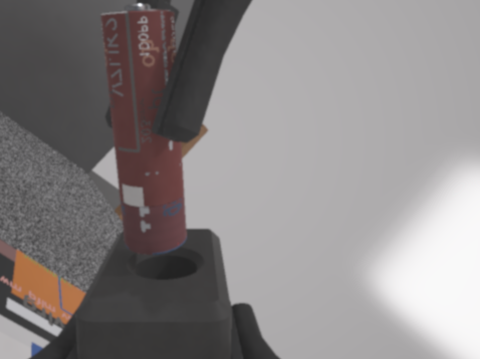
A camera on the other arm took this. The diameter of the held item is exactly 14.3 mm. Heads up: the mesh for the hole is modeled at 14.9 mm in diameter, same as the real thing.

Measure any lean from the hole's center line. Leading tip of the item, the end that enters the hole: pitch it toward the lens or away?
Toward the lens

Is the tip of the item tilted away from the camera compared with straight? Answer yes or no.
yes

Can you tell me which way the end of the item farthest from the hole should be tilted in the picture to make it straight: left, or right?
Right

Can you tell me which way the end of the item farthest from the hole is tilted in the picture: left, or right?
Left

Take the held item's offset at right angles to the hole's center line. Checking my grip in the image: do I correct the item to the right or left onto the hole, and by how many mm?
Right, 2.3 mm

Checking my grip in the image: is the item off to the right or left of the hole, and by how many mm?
Left, 2.3 mm

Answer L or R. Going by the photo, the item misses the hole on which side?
L

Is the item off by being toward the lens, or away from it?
Toward the lens, 1.4 mm.

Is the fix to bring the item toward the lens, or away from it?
Away from the lens, 1.4 mm.

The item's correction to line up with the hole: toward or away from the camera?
Away
